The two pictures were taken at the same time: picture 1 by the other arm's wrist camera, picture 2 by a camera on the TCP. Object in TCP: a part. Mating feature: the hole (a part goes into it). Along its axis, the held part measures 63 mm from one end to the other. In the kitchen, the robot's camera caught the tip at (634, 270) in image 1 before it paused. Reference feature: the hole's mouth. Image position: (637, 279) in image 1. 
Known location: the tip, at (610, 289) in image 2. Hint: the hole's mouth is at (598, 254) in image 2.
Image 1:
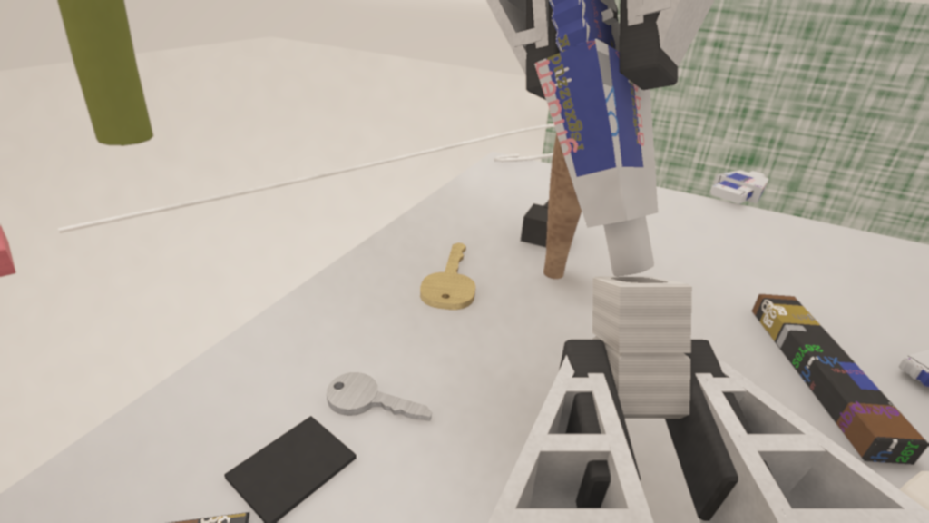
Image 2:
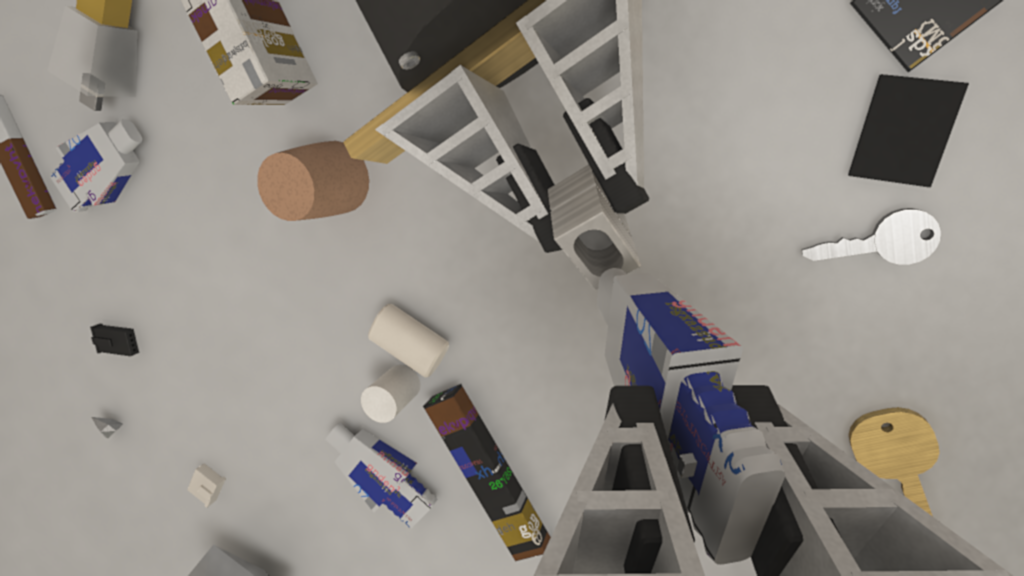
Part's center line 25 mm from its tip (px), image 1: (612, 153)
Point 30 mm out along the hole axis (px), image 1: (640, 121)
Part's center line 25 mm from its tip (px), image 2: (650, 356)
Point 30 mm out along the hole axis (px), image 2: (620, 347)
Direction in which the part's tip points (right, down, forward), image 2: [-0.18, -0.54, 0.82]
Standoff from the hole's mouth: 1.1 mm
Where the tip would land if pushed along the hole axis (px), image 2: (610, 287)
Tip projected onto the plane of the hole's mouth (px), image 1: (634, 276)
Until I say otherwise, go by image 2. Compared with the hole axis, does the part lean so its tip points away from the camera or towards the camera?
Away
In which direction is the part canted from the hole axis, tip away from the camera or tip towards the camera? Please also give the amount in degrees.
3° away
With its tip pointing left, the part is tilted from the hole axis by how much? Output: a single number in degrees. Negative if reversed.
11
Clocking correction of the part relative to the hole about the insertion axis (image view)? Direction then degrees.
CCW 36 deg
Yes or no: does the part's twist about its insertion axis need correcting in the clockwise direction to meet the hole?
No
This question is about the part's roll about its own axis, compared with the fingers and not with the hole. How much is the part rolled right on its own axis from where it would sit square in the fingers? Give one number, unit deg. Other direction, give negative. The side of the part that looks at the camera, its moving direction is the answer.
-1
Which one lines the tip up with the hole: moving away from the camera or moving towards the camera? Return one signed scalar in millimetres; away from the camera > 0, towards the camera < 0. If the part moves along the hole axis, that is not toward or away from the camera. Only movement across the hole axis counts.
-10.4
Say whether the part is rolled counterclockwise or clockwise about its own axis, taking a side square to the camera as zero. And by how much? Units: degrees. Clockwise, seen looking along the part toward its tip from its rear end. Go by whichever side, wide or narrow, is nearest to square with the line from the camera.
30° clockwise
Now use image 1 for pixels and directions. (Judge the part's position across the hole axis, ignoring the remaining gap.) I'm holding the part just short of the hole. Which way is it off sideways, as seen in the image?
Left.
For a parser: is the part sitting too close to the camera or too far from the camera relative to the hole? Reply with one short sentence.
It is too far from the camera.
